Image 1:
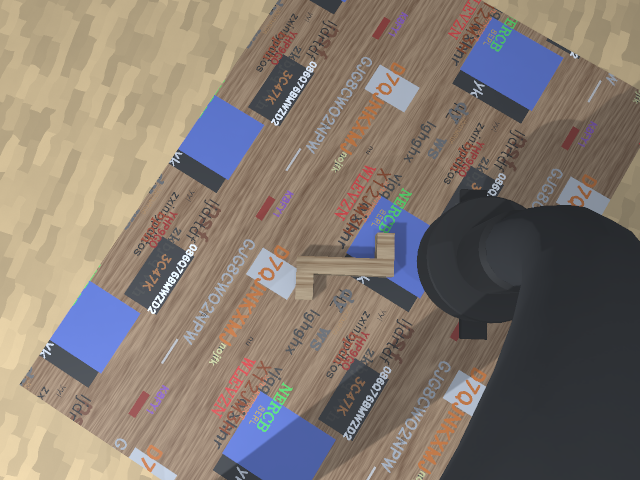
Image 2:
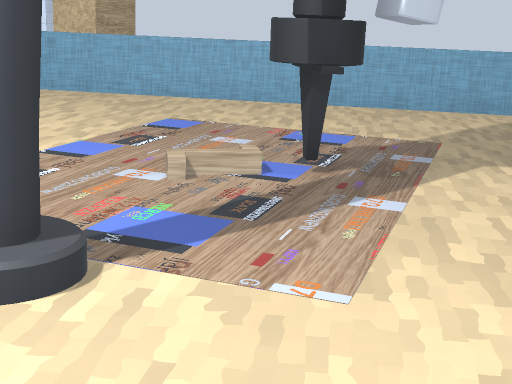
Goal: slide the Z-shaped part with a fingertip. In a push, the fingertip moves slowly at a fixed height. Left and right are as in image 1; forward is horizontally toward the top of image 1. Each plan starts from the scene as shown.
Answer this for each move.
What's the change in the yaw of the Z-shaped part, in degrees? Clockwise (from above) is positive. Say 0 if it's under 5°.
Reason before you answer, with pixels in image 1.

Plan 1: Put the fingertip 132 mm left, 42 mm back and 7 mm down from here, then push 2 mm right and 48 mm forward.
Center of mass: (344, 266)
Path: (298, 317) to (300, 264)
Looking along the push, its line passes 40 mm left of the center of mass.
Pushing on the left turns it clockwise.
Answer: 31

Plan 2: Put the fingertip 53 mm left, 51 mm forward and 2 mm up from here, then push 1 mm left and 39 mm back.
Center of mass: (344, 266)
Path: (385, 214) to (384, 256)
Looking along the push, its line passes 35 mm left of the center of mass.
Pushing on the left turns it clockwise.
Answer: 20

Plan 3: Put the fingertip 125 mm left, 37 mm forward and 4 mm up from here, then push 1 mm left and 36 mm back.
Center of mass: (344, 266)
Path: (305, 229) to (303, 269)
Looking along the push, its line passes 36 mm right of the center of mass.
Pushing on the right turns it counterclockwise.
Answer: -17

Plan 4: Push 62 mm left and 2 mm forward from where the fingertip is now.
Center of mass: (344, 266)
Path: (445, 270) to (376, 268)
The line of the push goes through the center of mass.
That leaves almost no lever to turn it.
Answer: 0

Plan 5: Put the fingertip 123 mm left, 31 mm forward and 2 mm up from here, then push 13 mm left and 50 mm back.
Center of mass: (344, 266)
Path: (308, 235) to (292, 291)
Looking along the push, its line passes 39 mm right of the center of mass.
Pushing on the right turns it counterclockwise.
Answer: -31

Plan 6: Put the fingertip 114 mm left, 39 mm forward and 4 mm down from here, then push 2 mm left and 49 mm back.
Center of mass: (344, 266)
Path: (318, 228) to (316, 282)
Looking along the push, its line passes 25 mm right of the center of mass.
Pushing on the right turns it counterclockwise.
Answer: -30
